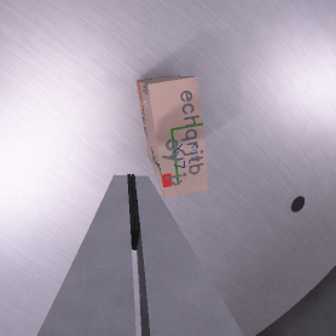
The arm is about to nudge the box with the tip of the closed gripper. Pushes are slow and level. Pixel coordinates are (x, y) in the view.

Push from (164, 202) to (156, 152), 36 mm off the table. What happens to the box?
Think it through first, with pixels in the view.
In the view, it goes mostly up.
The center of mass is at (167, 126).
The push's line passes left of the center of mass.
Pushing up, left of the center of mass, turns it clockwise.
Answer: It slides, and turns clockwise by about 15° (seen from above).
